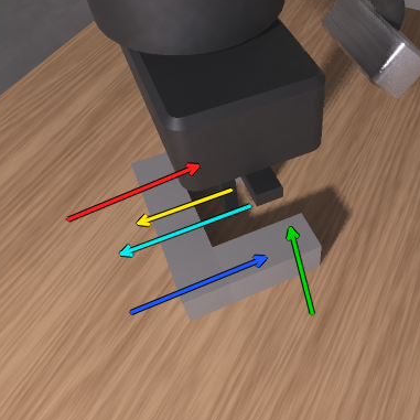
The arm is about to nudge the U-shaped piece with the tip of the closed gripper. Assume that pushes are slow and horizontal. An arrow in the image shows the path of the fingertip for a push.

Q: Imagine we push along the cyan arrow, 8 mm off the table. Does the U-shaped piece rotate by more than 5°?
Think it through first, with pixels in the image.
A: The push goes from (249, 206) to (121, 253).
In the image, it goes mostly left.
The center of mass is at (211, 217).
The push's line passes through the center of mass.
Pushing left, through the center of mass, slides it with almost no turn.
Answer: No
